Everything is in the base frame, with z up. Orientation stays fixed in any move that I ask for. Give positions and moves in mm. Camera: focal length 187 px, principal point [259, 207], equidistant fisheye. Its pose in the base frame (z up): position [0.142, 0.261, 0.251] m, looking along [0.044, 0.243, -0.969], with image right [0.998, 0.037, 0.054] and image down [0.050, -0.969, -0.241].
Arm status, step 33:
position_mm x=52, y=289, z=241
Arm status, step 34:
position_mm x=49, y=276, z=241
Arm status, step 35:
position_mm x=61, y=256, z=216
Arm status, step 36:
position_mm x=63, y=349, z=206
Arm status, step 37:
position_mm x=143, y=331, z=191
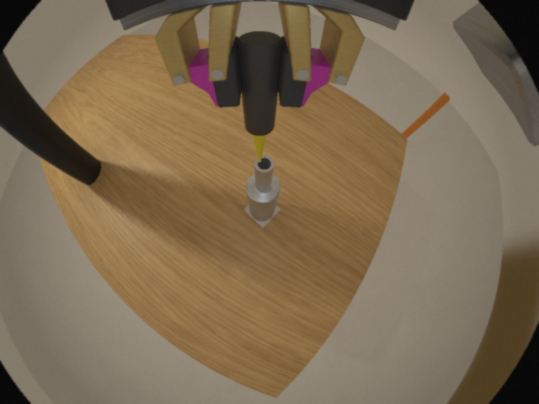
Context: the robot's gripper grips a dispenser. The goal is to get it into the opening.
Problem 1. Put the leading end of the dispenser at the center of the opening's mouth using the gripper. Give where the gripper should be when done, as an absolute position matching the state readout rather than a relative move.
x=147, y=335, z=180
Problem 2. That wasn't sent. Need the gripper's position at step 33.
x=52, y=289, z=241
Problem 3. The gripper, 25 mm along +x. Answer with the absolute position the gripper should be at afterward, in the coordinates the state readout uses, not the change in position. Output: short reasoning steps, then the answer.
Now at x=143, y=331, z=191
Move by x=25, y=0, z=0
x: 143 + 25 = 168
y: 331 + 0 = 331
z: 191 + 0 = 191
=> x=168, y=331, z=191
